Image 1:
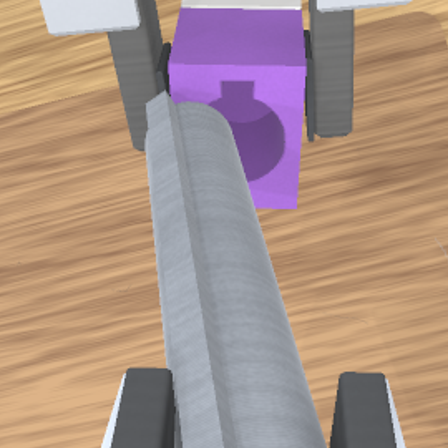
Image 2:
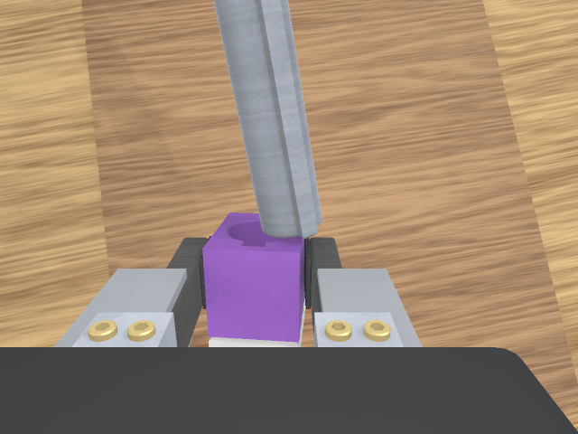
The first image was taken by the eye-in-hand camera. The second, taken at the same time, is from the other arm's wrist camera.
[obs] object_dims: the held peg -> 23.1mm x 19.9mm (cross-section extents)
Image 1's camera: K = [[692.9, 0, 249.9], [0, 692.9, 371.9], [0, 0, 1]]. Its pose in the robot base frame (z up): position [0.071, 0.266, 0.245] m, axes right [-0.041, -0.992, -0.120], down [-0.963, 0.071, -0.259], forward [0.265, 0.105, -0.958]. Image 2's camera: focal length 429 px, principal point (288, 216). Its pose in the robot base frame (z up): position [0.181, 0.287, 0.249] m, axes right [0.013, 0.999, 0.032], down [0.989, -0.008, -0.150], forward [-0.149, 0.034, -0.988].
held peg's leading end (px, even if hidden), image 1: (189, 143)
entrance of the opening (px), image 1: (237, 142)
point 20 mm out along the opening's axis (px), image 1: (234, 192)
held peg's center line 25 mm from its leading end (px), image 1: (200, 199)
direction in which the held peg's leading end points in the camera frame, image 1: [-0.15, -0.69, 0.71]
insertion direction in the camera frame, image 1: [0.02, -0.74, 0.67]
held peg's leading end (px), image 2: (292, 226)
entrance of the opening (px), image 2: (260, 229)
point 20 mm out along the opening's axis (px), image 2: (259, 170)
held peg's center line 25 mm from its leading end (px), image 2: (278, 152)
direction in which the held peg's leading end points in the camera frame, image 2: [0.17, 0.92, 0.35]
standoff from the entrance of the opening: 1.9 mm
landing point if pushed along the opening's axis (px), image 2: (292, 231)
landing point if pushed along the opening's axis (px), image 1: (190, 138)
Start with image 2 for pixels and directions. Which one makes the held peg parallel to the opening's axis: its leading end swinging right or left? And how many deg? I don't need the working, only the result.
10° left
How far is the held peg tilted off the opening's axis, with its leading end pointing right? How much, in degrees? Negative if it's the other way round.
10
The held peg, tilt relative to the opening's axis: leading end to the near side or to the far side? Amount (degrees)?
2° to the far side
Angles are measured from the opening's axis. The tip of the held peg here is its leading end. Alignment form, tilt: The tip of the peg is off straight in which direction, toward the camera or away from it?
The tip is off straight by 2° away from the camera.
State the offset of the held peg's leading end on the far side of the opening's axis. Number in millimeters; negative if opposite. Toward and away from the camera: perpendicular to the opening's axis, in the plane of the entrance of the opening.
-2.1
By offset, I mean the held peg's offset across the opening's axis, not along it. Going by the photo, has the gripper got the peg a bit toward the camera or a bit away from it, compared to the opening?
A bit toward the camera, 2.1 mm.
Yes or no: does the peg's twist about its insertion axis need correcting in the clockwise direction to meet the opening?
Yes
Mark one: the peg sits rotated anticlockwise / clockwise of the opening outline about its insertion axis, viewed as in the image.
anticlockwise
